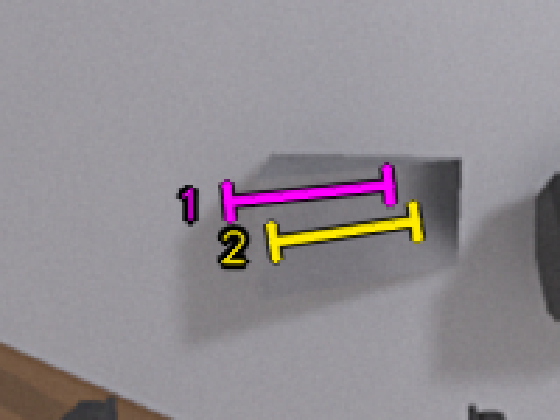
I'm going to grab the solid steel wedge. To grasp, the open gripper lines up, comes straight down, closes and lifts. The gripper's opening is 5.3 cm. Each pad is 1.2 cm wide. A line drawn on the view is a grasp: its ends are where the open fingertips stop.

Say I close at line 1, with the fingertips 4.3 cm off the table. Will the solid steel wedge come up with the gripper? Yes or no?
No
